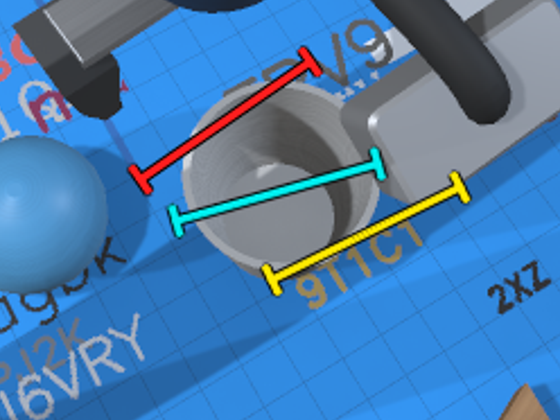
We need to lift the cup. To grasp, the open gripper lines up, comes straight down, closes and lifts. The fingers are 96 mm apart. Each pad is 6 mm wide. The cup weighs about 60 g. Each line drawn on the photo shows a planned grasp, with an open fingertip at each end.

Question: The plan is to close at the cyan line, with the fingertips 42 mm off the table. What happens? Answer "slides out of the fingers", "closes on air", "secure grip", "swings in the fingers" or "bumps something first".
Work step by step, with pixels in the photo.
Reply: Open fingertips: (175, 220) and (377, 163)
Way in: clear.
The fingers overlap it by 29 mm from their tips.
Width at the pads: 85 mm
Once gripped, the pads press on it about 10° from head-on.
Weight: about 60 g
Center of mass: (279, 199), 4 mm horizontally from the middle of where it's gripped
The pads can hold that.
Answer: secure grip
